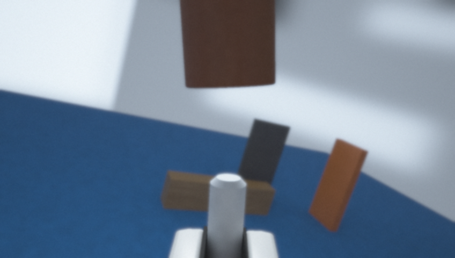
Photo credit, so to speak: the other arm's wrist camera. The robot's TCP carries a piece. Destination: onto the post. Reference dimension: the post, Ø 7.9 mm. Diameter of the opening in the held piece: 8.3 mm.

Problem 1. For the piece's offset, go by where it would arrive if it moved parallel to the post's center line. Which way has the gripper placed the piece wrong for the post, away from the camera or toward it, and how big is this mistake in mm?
Away from the camera, 3.7 mm.
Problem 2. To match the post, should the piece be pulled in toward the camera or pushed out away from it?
Pulled in
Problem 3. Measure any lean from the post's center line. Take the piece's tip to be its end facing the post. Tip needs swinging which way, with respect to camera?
Toward the camera.
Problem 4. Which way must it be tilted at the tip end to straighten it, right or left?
left
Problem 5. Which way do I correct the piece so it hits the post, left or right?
right
